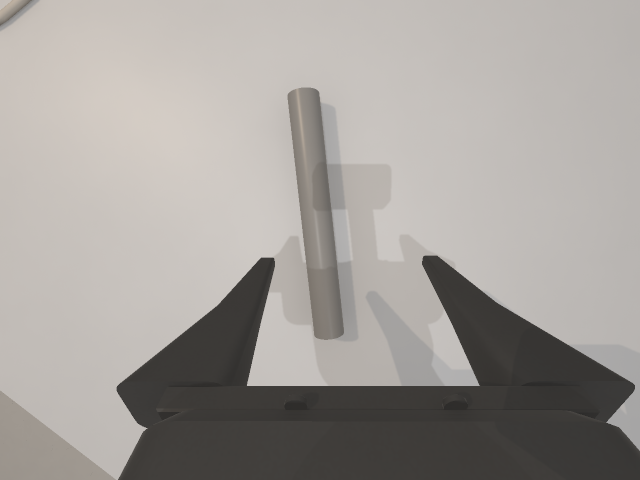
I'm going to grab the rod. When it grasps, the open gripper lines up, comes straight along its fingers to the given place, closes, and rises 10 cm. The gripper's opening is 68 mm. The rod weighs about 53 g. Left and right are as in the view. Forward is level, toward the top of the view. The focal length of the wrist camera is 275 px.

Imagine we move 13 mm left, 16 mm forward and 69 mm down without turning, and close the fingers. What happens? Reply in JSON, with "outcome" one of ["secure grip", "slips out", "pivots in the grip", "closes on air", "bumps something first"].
{"outcome": "secure grip"}

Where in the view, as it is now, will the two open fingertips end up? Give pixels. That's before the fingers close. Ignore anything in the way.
(274, 223) and (369, 222)

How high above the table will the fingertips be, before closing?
5 mm
